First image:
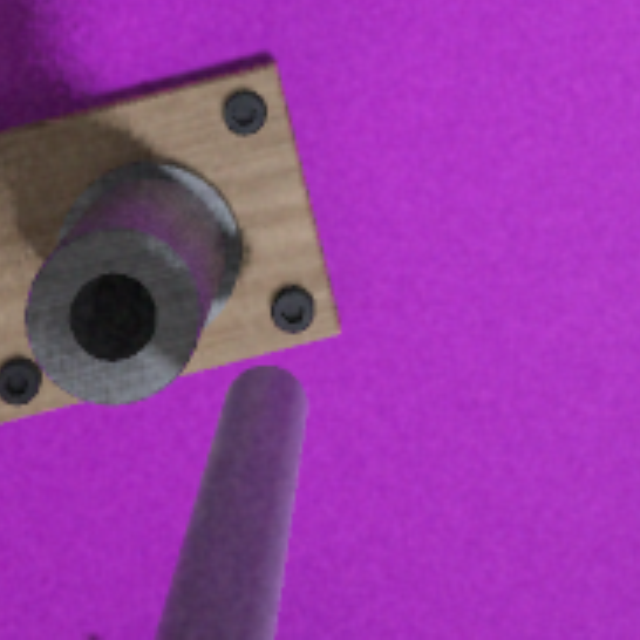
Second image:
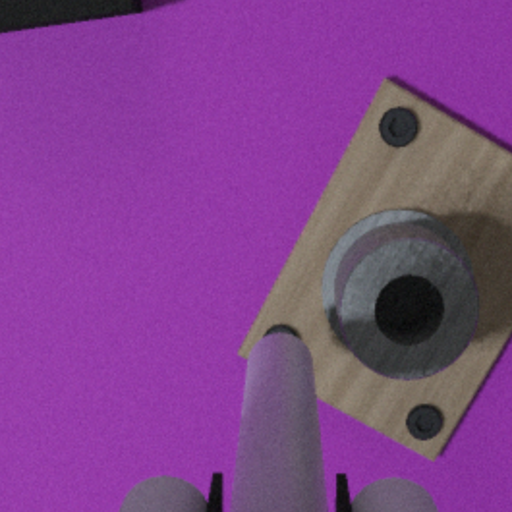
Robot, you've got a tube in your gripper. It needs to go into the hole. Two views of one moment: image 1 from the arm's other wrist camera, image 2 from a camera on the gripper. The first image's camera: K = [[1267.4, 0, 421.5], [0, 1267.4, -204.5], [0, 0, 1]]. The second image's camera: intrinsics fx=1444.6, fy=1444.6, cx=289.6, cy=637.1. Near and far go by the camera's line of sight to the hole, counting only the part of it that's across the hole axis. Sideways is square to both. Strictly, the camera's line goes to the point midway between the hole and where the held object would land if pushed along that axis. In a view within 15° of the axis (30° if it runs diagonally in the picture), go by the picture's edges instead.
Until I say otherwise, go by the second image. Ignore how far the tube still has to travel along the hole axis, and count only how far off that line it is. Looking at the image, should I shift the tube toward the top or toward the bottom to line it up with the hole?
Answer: Shift it toward the top of the image.

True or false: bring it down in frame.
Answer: False

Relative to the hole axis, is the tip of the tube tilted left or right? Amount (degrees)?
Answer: 0 deg

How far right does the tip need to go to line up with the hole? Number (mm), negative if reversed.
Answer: 20

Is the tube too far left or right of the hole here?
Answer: left
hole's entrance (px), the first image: [113, 317]
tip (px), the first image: [265, 407]
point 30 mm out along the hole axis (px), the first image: [46, 433]
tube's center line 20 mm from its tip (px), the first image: [246, 494]
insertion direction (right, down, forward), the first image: [-0.02, 0.03, 1.00]
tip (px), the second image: [280, 365]
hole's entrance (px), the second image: [409, 310]
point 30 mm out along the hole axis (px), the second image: [427, 345]
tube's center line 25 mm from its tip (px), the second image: [280, 400]
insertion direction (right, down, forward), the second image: [0.00, -0.37, 0.93]
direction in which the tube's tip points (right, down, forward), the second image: [0.00, -0.37, 0.93]
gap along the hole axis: 4 mm
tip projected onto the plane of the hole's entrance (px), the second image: [280, 360]
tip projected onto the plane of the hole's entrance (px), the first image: [269, 392]
